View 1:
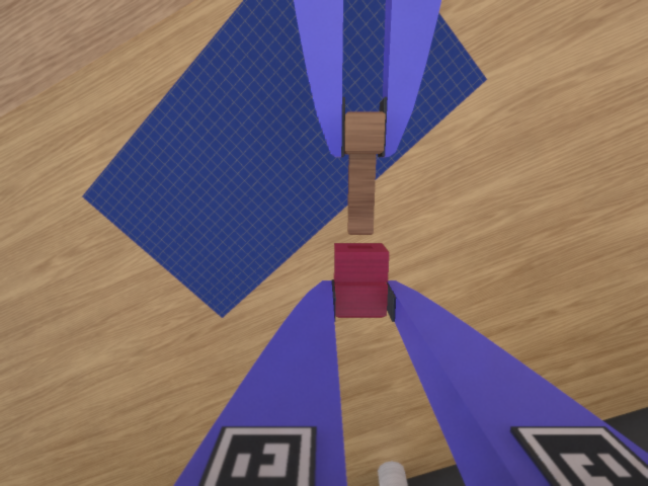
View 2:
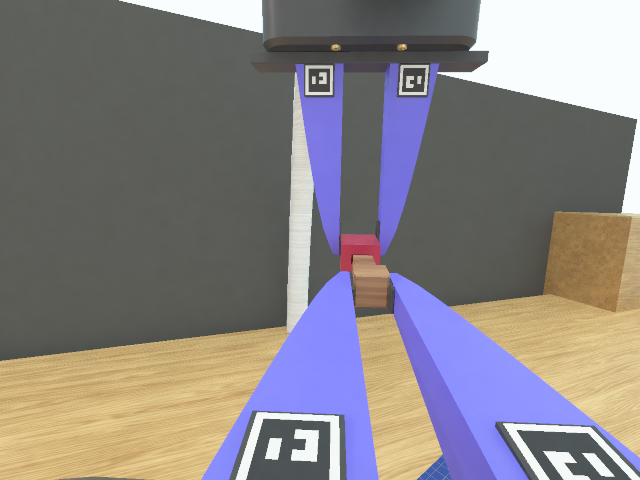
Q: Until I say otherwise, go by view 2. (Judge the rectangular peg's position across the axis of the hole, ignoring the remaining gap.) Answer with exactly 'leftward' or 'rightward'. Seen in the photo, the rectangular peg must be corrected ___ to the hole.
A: leftward
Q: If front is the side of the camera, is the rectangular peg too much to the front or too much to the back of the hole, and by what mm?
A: Too much to the front, 1.7 mm.
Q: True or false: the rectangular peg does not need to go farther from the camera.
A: False
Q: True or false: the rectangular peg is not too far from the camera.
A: True
